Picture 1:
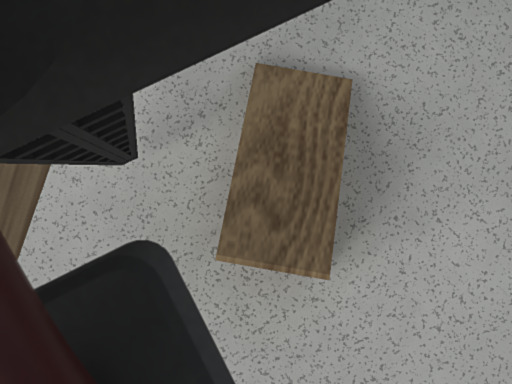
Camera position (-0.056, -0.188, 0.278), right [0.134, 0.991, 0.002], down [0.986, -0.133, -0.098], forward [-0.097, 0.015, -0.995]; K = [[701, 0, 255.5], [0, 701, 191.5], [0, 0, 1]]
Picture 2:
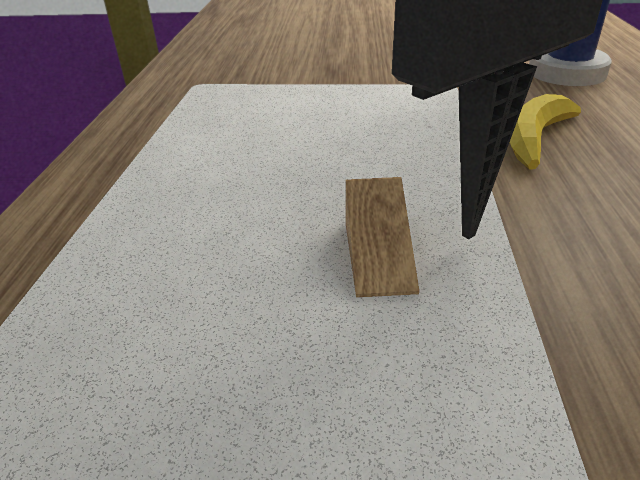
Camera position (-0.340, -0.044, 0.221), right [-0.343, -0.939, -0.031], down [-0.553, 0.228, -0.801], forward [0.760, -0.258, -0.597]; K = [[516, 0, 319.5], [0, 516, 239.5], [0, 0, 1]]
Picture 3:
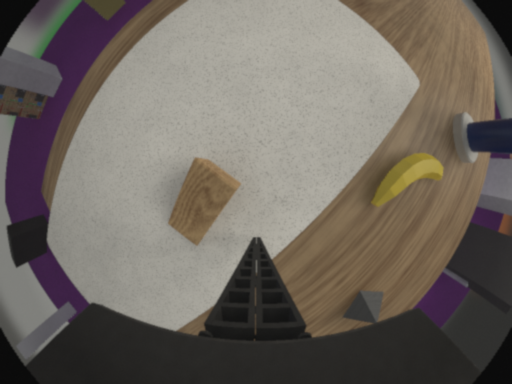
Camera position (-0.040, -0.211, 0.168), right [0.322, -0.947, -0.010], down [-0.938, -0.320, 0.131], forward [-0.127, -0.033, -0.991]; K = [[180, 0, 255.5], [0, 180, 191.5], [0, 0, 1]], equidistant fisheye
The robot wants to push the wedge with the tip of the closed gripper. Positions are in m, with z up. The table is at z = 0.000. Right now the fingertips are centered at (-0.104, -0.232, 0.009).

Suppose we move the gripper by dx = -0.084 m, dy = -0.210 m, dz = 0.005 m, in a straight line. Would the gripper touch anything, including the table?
Yes.
